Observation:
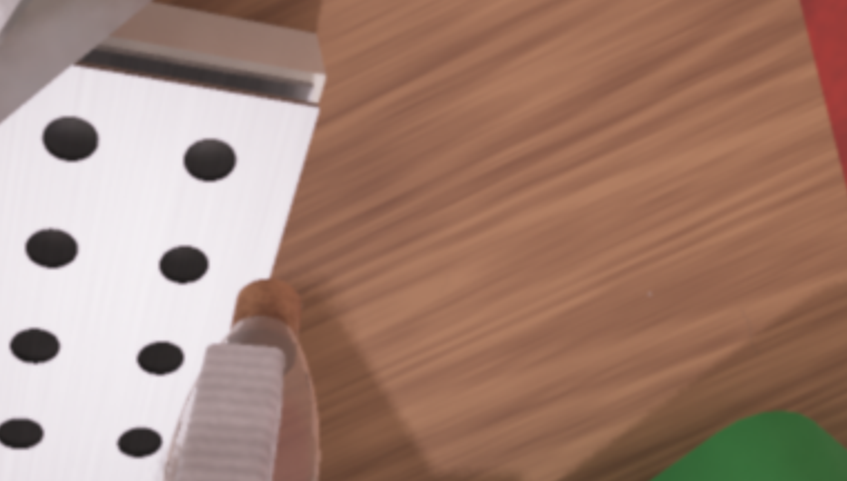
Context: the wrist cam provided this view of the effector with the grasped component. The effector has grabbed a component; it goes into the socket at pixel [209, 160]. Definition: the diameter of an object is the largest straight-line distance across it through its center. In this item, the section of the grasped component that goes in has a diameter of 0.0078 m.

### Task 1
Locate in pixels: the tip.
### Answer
(268, 302)
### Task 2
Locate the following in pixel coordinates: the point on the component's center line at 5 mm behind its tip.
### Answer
(264, 330)
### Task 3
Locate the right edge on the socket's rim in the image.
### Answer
(237, 158)
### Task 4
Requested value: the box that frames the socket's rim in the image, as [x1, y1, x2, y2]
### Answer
[182, 137, 237, 182]
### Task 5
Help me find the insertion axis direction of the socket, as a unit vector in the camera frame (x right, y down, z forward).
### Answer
[-0.18, -0.54, 0.82]
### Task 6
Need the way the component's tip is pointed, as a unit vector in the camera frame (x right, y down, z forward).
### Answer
[-0.01, -0.53, 0.85]
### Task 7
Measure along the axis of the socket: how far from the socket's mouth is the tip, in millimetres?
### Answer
42.1 mm
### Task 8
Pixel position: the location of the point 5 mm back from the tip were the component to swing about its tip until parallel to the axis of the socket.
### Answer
(271, 331)
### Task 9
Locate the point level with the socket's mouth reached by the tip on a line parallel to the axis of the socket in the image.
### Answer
(248, 118)
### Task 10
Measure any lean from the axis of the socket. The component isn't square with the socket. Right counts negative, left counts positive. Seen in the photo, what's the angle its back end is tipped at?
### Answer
10°
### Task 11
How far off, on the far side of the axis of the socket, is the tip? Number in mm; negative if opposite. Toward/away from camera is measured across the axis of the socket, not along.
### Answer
-7.0
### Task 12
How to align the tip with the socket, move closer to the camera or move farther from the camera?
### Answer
farther
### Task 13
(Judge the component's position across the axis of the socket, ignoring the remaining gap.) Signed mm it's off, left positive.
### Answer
-6.2 mm
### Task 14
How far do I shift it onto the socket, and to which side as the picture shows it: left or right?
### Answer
6.2 mm to the left
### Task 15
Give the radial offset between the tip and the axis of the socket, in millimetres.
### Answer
9.4 mm
